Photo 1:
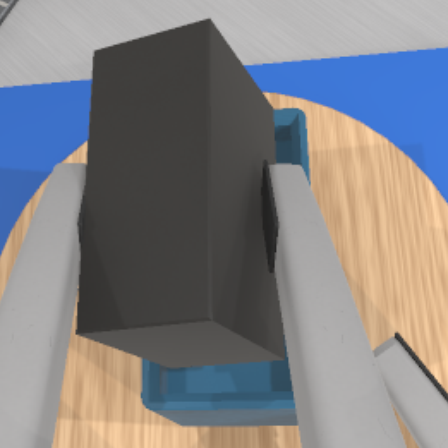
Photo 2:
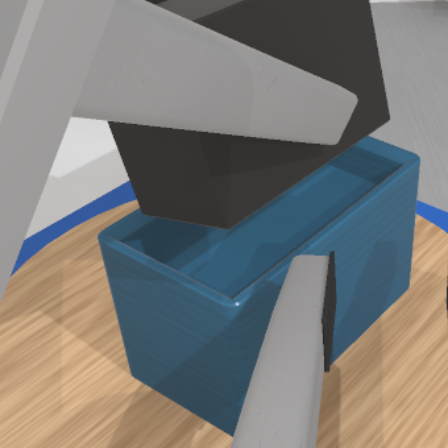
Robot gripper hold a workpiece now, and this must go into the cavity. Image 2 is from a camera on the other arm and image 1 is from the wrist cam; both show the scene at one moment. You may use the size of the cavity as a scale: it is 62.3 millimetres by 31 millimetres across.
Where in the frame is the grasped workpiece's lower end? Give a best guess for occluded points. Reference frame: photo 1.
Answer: (224, 234)
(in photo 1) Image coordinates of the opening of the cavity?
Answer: (227, 249)
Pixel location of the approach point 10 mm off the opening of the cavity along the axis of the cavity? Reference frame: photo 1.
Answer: (222, 234)
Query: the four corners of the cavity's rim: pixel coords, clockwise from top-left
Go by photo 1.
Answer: (161, 130), (290, 120), (305, 389), (157, 392)
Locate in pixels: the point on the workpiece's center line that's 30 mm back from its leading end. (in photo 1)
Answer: (162, 183)
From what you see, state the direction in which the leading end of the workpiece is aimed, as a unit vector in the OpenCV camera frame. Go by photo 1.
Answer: [0.43, 0.34, 0.84]
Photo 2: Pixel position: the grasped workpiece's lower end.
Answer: (275, 165)
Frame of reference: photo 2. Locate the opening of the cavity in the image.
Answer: (272, 192)
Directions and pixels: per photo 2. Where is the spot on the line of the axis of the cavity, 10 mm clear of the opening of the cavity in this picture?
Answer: (270, 153)
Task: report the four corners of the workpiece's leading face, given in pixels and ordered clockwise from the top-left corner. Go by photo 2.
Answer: (146, 215), (310, 116), (388, 121), (228, 230)
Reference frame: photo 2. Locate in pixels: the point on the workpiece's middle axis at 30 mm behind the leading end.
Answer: (238, 27)
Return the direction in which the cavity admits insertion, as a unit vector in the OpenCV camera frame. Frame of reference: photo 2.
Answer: [-0.05, 0.75, 0.66]
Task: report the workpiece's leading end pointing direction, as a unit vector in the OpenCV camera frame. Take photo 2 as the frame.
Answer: [0.17, 0.83, 0.53]
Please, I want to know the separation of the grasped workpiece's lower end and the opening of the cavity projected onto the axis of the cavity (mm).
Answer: 6 mm
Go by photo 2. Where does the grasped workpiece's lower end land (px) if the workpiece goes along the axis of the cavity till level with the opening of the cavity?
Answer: (276, 189)
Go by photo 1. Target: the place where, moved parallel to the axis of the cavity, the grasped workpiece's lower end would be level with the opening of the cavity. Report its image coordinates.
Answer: (228, 243)
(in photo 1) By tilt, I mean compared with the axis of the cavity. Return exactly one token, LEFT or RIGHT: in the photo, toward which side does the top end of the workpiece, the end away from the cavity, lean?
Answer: LEFT
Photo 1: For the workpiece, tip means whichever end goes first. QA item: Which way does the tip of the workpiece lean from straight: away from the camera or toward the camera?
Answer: The tip leans 5.4° toward the camera.
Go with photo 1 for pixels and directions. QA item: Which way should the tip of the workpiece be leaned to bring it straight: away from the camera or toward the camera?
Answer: The tip should be leaned 5.4° away from the camera.
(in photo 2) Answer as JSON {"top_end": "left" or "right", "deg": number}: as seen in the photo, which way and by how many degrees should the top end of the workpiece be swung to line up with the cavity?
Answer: {"top_end": "right", "deg": 11.2}
